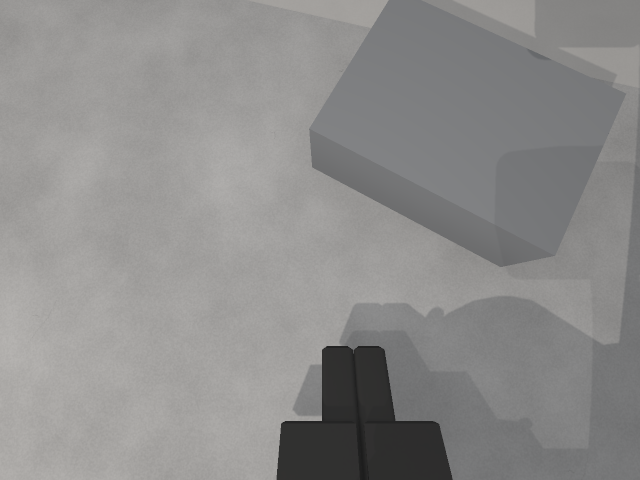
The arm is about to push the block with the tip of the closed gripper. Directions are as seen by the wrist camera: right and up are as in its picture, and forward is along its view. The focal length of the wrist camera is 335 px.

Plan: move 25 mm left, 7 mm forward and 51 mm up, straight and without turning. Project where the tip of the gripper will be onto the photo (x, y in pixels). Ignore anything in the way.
(281, 205)

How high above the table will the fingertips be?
17 mm

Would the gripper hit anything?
No

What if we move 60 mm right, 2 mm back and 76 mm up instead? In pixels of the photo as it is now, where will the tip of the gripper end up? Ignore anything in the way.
(530, 128)
